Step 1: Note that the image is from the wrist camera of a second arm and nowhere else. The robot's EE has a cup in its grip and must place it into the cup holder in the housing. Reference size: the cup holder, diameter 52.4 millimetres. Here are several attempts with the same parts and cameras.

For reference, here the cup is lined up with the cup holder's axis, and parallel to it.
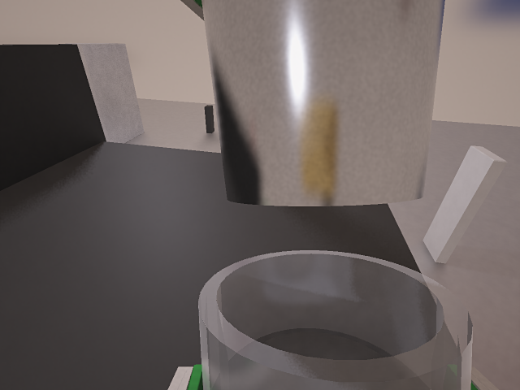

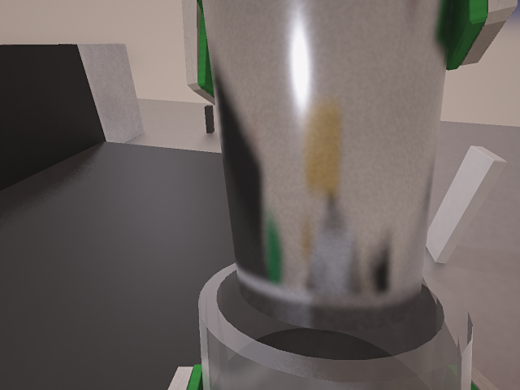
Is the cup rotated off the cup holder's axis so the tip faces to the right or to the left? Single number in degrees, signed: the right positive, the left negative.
0
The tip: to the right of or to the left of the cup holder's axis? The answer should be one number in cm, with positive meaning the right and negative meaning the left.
+0.08
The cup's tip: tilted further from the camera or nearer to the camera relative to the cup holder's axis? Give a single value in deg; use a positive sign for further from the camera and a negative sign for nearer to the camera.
0
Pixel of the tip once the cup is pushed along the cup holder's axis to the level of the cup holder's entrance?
(321, 280)
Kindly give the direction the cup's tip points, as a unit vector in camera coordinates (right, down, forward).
[0.04, 1.00, 0.08]

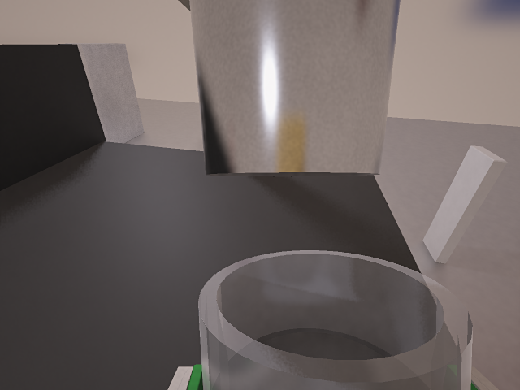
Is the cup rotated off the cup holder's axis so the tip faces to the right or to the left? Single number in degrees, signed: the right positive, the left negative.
-2
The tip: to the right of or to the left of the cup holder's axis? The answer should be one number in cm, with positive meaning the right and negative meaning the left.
-0.70
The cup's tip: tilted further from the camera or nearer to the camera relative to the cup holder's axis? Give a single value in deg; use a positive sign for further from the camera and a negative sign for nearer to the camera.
-2
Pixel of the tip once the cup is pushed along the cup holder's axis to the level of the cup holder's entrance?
(292, 276)
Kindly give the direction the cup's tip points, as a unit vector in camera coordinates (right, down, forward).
[0.00, 1.00, 0.06]

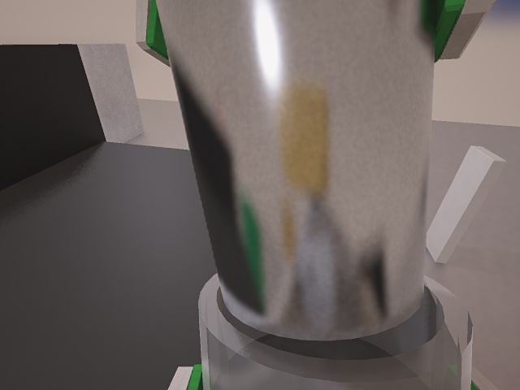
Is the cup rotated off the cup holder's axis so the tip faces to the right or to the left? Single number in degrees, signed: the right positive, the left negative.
+4
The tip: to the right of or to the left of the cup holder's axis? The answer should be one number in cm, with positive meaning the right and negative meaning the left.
-0.10
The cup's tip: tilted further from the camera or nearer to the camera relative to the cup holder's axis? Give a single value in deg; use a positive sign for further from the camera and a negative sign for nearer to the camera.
+2
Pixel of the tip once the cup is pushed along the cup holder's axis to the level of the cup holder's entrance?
(314, 291)
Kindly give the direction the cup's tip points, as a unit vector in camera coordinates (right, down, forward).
[0.12, 0.99, 0.10]

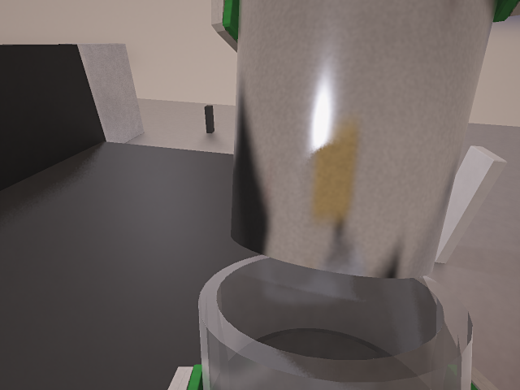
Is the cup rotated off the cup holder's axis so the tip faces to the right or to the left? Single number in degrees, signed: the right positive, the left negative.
-8
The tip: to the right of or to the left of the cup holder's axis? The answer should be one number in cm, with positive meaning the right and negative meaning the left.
+0.10
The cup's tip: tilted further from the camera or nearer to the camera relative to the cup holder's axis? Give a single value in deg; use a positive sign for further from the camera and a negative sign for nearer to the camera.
-5
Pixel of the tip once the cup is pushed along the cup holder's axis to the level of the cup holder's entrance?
(322, 289)
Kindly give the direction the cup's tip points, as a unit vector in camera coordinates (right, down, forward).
[-0.12, 0.99, 0.03]
